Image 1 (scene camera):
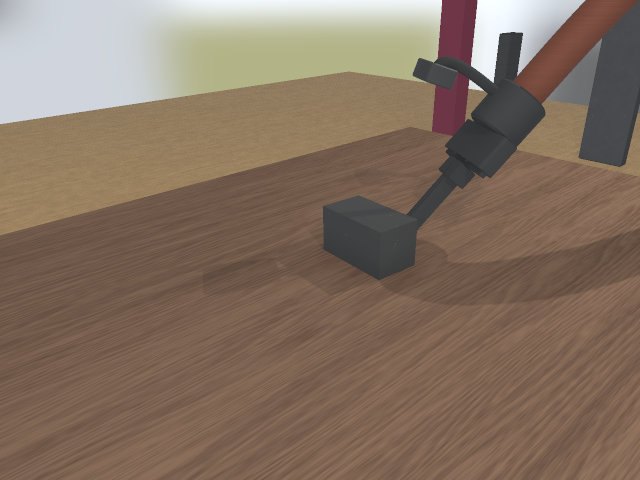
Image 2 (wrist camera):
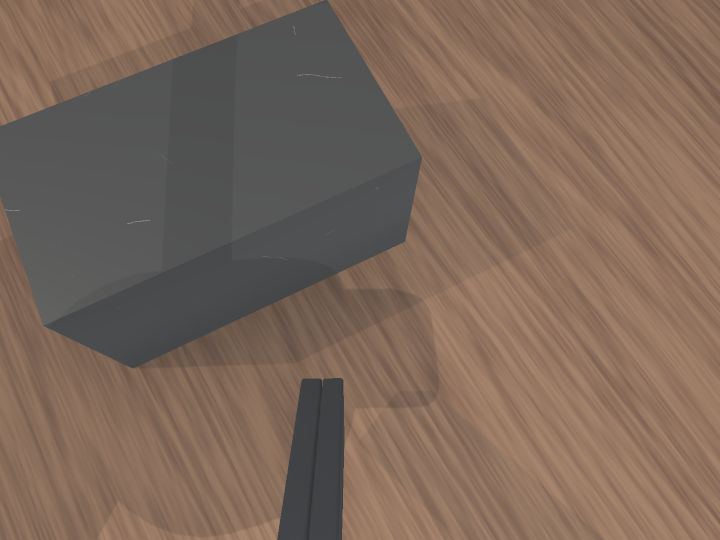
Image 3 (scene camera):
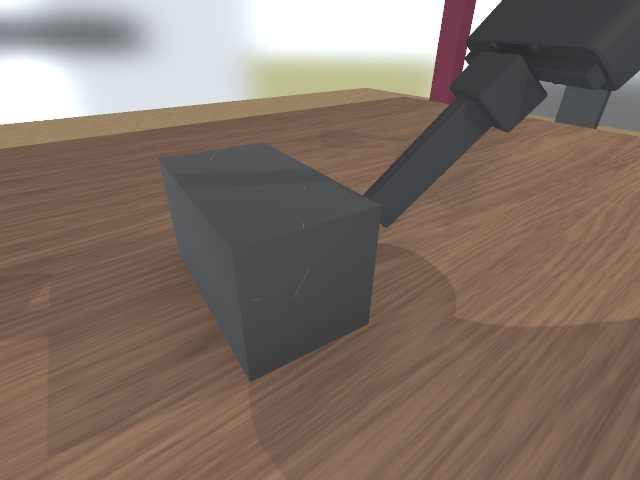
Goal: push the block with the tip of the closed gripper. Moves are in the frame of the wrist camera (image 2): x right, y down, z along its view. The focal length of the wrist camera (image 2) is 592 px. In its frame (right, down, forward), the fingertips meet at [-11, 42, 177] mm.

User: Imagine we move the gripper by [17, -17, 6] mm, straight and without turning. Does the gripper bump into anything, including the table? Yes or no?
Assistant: No
